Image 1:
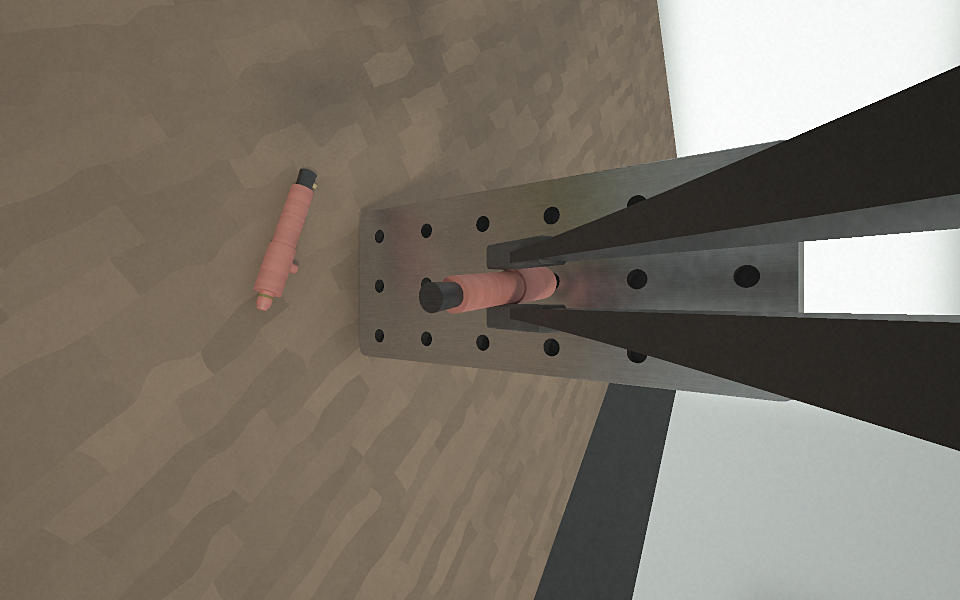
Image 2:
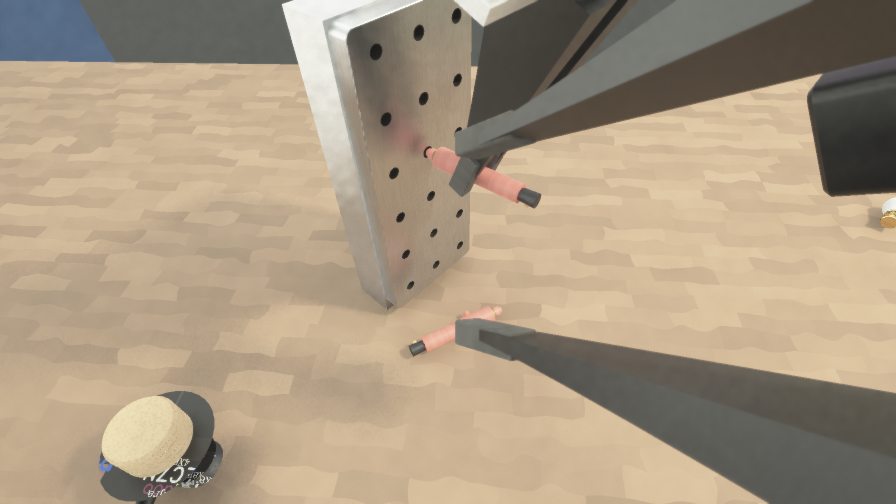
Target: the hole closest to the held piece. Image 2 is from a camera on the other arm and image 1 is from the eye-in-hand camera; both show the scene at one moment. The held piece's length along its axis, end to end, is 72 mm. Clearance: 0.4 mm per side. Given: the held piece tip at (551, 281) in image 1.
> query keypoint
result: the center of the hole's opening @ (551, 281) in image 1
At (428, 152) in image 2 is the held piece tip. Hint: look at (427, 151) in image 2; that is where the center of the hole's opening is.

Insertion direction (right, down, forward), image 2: [-0.73, -0.49, 0.48]
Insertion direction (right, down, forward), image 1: [0.57, 0.00, 0.82]
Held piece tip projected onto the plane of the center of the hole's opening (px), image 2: (427, 151)
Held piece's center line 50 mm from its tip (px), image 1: (479, 291)
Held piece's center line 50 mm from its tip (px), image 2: (500, 184)
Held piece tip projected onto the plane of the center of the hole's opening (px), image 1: (551, 281)
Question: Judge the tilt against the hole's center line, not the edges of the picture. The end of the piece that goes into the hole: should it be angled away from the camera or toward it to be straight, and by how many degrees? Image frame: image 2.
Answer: Away from the camera, 4.2°
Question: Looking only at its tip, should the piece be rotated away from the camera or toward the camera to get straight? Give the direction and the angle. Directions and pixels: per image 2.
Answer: Away from the camera, 4.2°
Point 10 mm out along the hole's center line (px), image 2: (440, 158)
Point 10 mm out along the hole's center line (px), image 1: (540, 280)
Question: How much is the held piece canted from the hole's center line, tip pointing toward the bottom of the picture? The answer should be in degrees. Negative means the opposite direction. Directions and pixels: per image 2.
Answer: 3.5
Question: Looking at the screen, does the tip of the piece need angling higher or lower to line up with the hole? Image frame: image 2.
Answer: Higher
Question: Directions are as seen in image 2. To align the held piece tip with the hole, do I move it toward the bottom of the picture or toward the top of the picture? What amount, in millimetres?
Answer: Down, 0.1 mm
